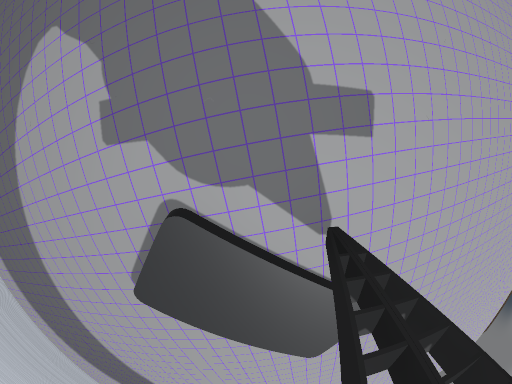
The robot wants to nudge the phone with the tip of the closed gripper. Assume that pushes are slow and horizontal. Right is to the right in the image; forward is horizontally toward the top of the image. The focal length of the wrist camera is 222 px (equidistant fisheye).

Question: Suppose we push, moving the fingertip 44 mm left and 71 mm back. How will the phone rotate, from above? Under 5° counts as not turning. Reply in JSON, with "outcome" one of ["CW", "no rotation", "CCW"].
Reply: {"outcome": "no rotation"}

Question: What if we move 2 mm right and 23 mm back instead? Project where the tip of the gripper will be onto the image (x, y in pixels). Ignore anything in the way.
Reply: [328, 267]

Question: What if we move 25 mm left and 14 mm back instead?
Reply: [285, 258]

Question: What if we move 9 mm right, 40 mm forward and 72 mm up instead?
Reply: [481, 237]
